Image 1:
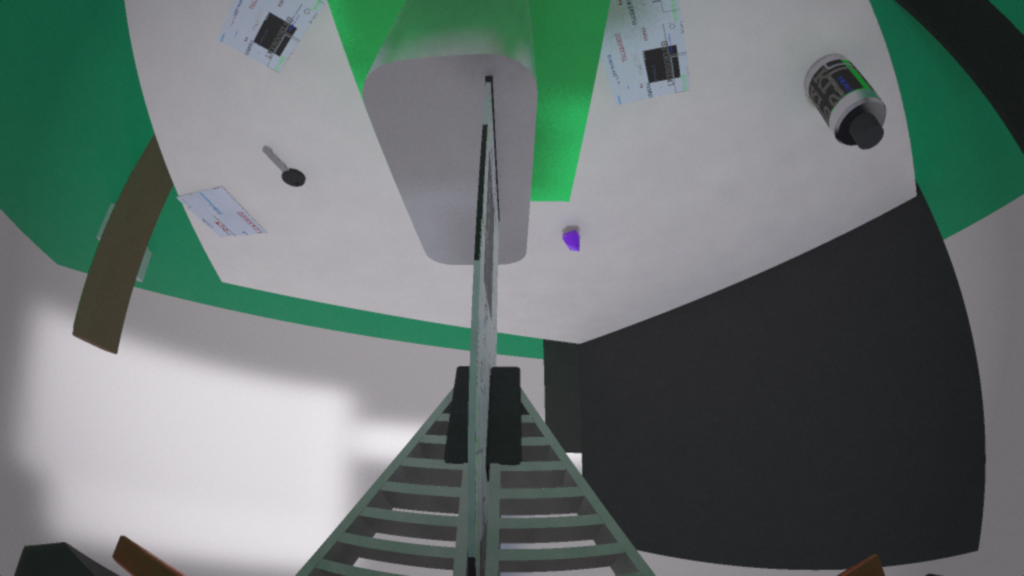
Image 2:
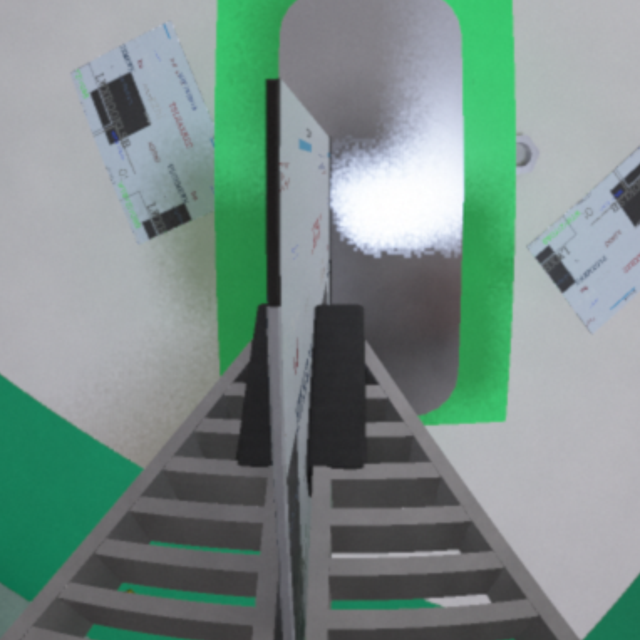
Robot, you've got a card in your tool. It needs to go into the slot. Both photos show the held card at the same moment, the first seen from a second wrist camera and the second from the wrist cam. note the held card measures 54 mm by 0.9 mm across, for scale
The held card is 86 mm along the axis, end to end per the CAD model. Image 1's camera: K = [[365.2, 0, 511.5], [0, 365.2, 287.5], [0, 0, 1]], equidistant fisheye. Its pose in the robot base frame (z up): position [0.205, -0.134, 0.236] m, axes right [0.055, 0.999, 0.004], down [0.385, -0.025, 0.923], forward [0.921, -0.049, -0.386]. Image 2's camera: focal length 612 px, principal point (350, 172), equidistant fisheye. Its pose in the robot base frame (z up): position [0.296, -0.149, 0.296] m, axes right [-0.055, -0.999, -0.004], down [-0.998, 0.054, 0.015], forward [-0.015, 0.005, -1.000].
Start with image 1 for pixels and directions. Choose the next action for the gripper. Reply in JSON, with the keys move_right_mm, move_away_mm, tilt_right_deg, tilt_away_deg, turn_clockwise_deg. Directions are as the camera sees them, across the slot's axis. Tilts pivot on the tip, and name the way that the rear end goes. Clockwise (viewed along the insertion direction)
{"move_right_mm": 0.0, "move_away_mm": 0.0, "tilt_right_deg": 0, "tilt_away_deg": 0, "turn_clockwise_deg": 0}
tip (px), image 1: (493, 168)
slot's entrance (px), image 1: (493, 163)
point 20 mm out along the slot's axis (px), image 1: (491, 229)
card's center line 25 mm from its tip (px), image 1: (490, 256)
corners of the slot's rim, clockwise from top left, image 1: (485, 78), (492, 78), (499, 220), (494, 220)
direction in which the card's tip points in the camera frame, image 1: [0.00, -0.92, 0.39]
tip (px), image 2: (327, 271)
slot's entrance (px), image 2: (327, 270)
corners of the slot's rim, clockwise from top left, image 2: (323, 140), (331, 140), (332, 391), (324, 391)
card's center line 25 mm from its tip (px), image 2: (321, 298)
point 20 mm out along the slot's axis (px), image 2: (322, 290)
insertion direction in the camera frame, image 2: [0.00, -0.01, 1.00]
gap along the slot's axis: 1.7 mm
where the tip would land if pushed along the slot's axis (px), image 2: (327, 270)
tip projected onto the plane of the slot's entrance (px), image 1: (493, 163)
